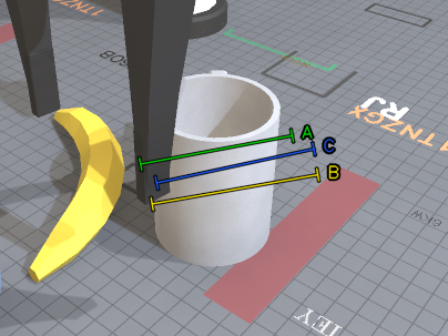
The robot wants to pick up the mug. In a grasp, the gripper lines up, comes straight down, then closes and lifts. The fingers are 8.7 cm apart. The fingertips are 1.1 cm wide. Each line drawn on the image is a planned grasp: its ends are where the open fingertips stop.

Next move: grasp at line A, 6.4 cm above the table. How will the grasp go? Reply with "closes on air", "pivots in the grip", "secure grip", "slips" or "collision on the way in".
secure grip
